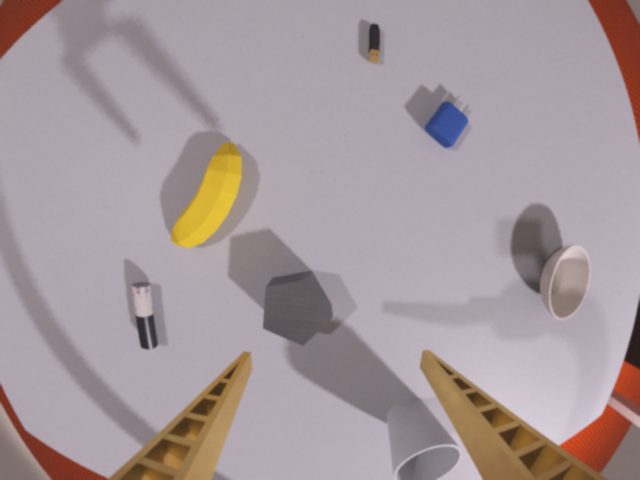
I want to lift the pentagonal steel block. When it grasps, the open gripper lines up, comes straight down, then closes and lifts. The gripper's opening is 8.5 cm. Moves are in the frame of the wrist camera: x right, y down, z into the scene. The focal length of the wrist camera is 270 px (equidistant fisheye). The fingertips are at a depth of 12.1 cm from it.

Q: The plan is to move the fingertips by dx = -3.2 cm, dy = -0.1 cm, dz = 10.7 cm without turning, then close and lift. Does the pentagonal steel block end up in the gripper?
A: Yes.

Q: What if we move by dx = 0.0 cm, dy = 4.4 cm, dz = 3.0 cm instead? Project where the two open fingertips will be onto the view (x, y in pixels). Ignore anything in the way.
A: (267, 399) and (398, 398)

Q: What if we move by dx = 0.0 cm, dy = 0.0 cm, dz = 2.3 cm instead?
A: (260, 344) and (407, 343)
